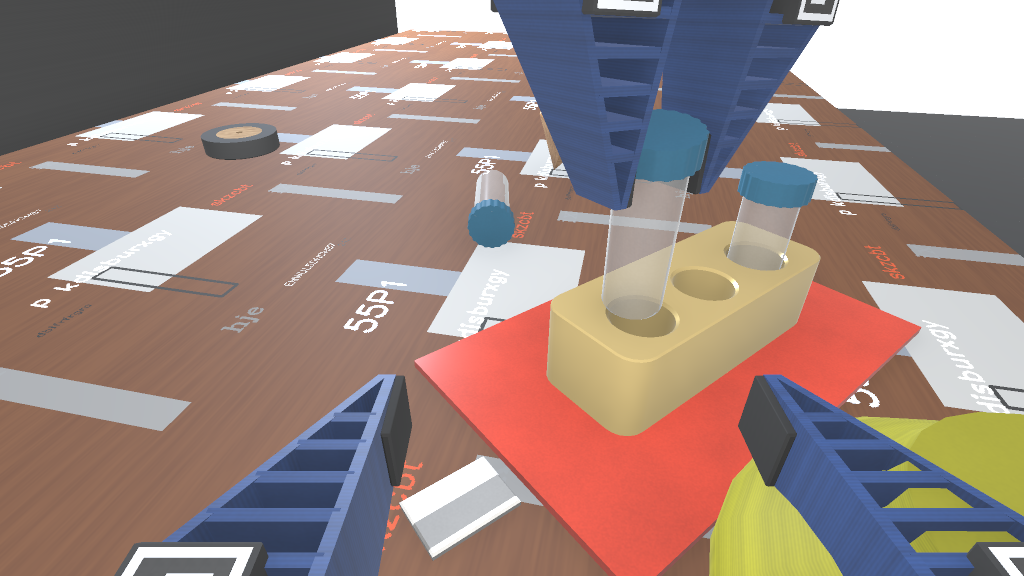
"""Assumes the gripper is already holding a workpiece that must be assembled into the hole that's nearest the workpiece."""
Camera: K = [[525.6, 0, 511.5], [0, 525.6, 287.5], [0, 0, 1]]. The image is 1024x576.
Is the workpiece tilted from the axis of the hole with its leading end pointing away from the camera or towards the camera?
Away
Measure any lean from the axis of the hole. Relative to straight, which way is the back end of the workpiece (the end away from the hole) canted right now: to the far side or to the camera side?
Camera side
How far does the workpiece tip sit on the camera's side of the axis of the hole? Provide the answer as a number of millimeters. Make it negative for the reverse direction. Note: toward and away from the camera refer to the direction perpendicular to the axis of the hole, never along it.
-5
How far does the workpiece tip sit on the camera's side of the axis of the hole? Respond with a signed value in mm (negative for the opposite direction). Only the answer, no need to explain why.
-5
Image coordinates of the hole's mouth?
[642, 315]
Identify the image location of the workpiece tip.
[631, 300]
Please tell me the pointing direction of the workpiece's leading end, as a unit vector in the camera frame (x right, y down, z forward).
[0.03, 0.75, 0.66]
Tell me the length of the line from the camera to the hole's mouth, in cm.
17.6 cm
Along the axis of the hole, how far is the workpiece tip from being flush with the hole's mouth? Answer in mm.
2 mm
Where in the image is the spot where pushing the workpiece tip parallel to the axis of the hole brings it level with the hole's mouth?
[630, 304]
